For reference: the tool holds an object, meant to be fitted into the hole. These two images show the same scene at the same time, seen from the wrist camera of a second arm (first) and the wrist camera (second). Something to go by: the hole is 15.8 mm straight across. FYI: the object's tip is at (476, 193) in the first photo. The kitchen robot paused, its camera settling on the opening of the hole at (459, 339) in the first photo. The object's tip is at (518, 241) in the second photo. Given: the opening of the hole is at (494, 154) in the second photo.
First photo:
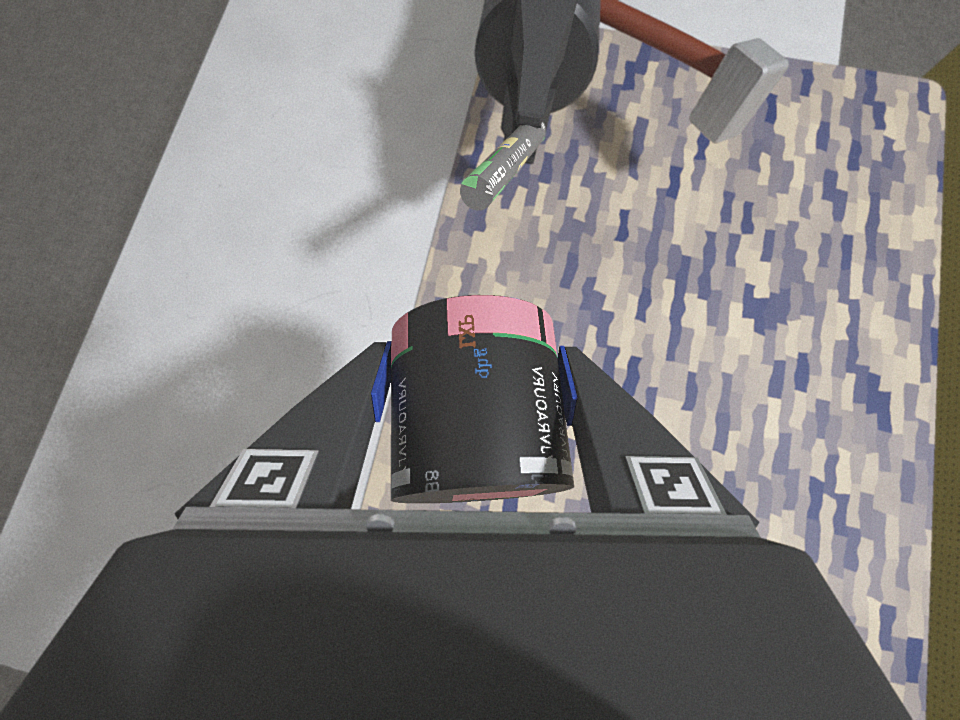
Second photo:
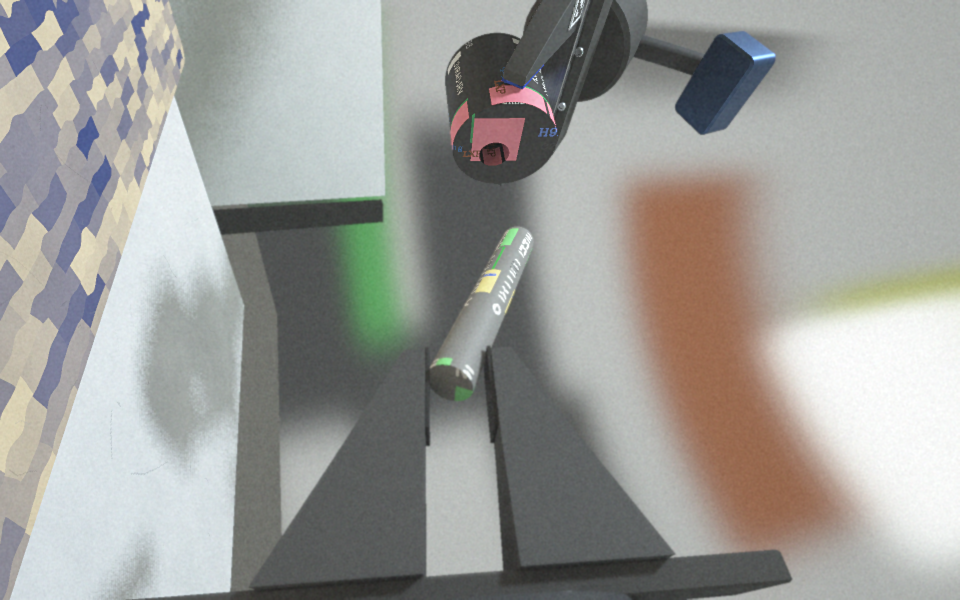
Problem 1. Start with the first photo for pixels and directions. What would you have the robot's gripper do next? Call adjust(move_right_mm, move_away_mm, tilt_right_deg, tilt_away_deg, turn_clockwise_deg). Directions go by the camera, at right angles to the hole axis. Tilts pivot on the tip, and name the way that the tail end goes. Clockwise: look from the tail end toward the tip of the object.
adjust(-9.6, 1.0, -22, -29, 0)
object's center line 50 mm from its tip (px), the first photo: (512, 154)
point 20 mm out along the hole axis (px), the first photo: (456, 288)
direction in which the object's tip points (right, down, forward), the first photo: [-0.32, 0.62, -0.71]
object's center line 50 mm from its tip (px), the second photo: (487, 305)
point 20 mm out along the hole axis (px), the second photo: (499, 184)
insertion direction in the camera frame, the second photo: [-0.11, -0.88, 0.46]
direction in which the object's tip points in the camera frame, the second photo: [0.28, -0.54, 0.79]
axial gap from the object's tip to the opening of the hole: 60.7 mm
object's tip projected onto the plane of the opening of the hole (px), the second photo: (499, 139)
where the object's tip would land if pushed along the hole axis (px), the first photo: (487, 336)
